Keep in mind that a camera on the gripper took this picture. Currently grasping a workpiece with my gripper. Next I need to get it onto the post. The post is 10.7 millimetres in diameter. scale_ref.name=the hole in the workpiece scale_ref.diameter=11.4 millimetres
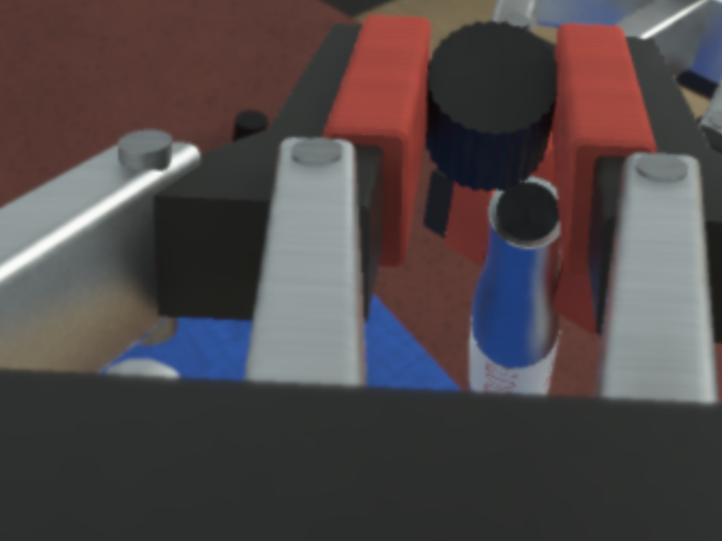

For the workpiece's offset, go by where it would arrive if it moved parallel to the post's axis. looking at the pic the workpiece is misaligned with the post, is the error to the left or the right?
to the left

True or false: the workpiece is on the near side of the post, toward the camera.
False

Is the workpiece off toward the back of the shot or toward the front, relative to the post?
Toward the back

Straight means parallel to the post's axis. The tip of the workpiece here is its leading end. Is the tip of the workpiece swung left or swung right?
It's swung left.

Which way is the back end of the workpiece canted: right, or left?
It's canted right.

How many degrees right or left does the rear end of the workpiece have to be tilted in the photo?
2.1° left.
